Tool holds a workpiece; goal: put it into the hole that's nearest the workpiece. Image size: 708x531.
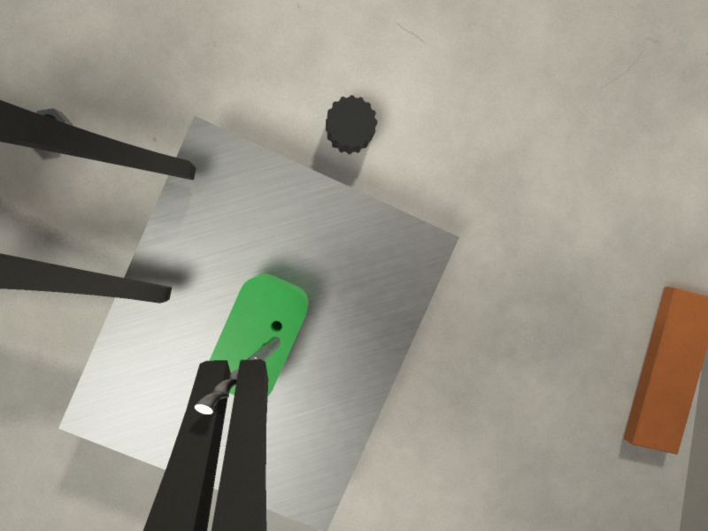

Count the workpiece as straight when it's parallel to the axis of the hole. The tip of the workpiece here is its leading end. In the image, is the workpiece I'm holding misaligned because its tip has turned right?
Yes
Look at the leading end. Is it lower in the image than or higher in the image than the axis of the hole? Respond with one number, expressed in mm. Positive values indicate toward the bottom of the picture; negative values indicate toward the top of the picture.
0
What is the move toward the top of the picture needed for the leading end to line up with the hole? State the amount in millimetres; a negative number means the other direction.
0
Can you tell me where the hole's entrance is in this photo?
(276, 326)
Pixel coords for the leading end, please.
(275, 341)
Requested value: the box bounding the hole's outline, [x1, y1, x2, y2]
[271, 321, 281, 331]
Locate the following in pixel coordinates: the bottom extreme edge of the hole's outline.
(276, 331)
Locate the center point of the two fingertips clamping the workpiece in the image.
(235, 367)
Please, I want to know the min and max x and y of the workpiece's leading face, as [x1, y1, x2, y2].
[269, 336, 281, 347]
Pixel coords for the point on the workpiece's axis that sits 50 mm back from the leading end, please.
(222, 391)
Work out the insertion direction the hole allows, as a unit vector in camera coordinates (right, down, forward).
[-0.07, -0.05, 1.00]
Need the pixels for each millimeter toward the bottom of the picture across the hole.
2.6
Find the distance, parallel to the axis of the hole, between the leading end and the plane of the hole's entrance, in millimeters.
Can't tell exactly when looking along the axis: about 9 to 27 mm. A side view would help.
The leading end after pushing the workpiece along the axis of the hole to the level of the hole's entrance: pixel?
(282, 327)
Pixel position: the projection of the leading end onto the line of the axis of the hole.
(268, 340)
